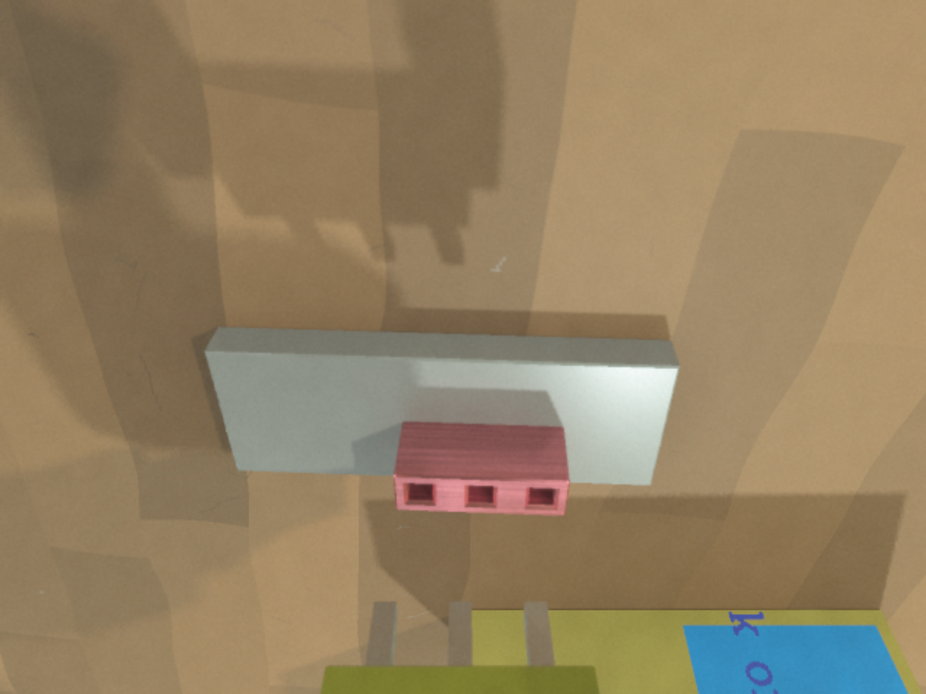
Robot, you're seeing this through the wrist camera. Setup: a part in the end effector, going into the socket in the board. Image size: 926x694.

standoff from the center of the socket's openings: 27.6 mm
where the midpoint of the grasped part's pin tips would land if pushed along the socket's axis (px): x=467, y=480
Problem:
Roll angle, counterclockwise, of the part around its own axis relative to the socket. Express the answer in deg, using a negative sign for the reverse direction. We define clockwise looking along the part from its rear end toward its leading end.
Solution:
0
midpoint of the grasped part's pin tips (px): x=460, y=609
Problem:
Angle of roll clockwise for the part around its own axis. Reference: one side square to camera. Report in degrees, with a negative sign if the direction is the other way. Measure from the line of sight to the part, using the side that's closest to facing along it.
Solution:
0
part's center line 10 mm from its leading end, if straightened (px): x=457, y=669
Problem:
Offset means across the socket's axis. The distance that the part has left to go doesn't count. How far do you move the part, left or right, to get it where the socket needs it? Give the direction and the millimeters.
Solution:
2.8 mm right
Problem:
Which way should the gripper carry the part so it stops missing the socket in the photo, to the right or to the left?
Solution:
It should carry it to the right.
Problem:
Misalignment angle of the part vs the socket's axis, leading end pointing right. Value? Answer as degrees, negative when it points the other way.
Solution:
-2
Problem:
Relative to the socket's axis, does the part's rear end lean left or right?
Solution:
right
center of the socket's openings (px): x=480, y=496
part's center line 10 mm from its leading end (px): x=460, y=665
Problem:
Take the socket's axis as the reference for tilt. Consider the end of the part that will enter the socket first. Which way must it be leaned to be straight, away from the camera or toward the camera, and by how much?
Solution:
Toward the camera, 7°
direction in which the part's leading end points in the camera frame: [0.00, -0.50, 0.87]
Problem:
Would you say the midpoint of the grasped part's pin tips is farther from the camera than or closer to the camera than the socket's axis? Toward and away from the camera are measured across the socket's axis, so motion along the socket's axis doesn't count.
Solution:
closer
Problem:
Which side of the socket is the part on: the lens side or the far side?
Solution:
the lens side
